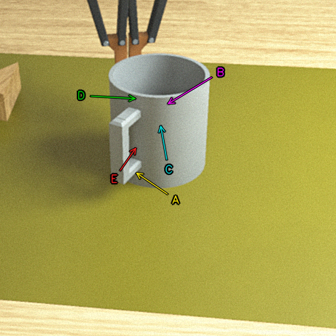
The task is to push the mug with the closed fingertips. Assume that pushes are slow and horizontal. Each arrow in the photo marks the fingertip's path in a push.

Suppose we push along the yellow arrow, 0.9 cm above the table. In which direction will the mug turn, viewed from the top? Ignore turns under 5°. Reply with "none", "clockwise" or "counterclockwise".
clockwise
